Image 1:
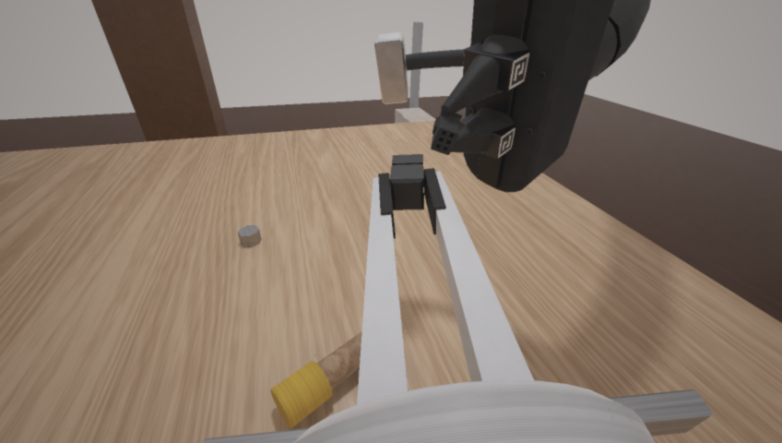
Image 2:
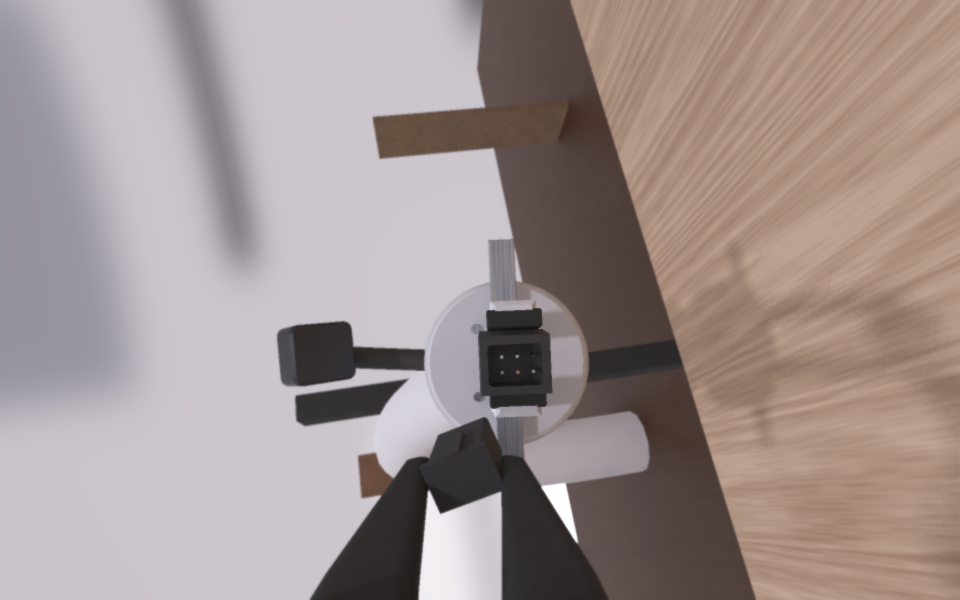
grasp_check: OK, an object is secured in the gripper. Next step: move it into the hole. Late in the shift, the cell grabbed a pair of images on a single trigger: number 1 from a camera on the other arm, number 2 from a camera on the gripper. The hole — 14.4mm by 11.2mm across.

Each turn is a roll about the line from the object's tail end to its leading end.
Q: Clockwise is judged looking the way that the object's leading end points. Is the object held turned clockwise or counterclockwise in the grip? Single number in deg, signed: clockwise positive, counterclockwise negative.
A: -20
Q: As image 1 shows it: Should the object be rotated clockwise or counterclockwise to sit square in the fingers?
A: counterclockwise
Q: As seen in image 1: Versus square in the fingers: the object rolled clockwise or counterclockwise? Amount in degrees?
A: 20° clockwise
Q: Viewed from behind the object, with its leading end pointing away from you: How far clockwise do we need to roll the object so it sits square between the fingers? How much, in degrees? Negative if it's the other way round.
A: 20
